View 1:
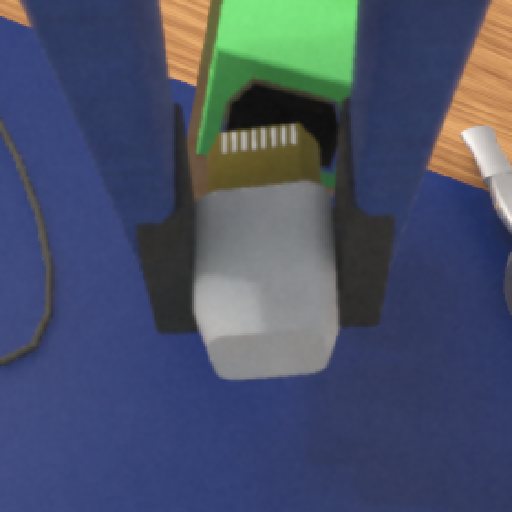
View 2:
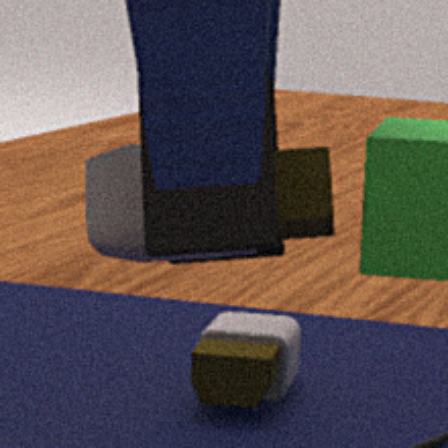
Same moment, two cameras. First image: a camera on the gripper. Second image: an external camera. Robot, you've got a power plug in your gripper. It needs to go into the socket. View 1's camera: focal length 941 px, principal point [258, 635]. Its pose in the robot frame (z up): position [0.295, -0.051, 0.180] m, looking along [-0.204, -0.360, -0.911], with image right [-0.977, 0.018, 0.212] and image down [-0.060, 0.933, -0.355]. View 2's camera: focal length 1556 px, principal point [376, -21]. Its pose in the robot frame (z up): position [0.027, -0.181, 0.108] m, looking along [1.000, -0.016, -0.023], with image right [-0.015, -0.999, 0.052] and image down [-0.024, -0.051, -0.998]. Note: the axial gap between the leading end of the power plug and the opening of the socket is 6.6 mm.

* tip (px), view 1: [263, 153]
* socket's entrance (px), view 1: [285, 125]
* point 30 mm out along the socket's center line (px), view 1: [268, 264]
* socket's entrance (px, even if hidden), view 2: [372, 191]
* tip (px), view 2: [331, 190]
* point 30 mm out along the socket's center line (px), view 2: [179, 178]
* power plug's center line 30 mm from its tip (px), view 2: [138, 204]
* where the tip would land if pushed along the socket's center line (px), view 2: [374, 193]
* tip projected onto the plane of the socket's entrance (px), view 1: [266, 124]

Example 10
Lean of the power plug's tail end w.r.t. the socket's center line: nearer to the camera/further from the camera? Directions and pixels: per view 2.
nearer

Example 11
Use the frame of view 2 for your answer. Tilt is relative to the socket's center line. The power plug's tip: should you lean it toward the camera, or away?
toward

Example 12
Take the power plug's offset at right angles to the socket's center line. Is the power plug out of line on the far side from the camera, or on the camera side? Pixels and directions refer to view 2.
On the far side from the camera, 3.1 mm.

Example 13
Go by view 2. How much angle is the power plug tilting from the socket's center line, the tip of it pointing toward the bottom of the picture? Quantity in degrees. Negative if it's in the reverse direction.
-8

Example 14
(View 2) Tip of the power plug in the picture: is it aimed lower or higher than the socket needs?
higher

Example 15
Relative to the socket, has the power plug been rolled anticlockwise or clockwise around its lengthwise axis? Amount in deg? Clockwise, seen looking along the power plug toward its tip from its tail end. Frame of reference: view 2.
anticlockwise, 19 degrees

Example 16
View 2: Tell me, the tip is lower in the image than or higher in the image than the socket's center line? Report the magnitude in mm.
lower, 0.3 mm

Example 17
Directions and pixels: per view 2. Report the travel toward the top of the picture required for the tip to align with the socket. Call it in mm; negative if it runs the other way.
0.3

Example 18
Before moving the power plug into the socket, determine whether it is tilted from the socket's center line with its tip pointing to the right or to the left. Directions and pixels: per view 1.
left

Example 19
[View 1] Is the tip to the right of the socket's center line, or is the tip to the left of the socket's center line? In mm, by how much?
left, 3.0 mm

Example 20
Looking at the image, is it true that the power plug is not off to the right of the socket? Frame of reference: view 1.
Yes
